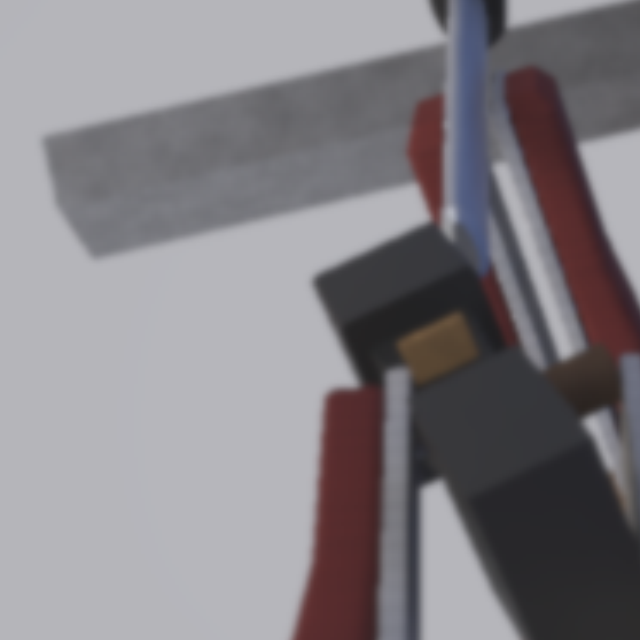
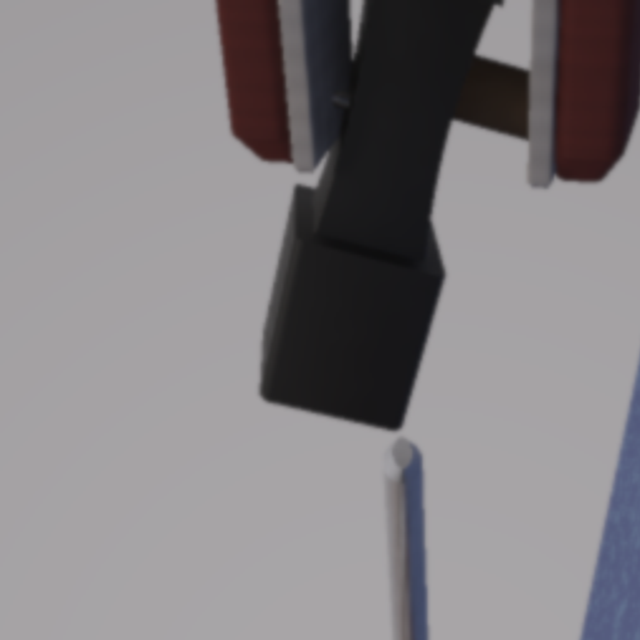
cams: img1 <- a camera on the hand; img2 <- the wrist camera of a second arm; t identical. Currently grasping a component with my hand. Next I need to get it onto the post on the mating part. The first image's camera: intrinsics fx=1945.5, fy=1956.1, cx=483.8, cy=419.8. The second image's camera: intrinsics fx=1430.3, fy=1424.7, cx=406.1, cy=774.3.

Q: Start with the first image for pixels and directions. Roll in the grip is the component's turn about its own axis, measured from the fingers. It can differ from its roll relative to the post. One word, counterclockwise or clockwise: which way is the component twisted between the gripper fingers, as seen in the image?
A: counterclockwise
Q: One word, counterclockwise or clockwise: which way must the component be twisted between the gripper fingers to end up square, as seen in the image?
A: clockwise
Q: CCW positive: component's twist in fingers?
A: +18.1°
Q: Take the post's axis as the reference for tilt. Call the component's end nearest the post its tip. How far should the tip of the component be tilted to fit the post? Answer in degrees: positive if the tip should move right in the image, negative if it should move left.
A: +14.2°
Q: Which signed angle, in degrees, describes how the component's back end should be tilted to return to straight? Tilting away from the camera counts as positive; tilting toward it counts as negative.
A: +12.0°
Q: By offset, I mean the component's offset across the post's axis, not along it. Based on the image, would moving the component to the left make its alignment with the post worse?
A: Yes
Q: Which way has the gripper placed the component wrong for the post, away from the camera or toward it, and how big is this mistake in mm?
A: Away from the camera, 3.0 mm.
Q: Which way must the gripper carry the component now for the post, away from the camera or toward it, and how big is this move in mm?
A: Toward the camera, 3.0 mm.
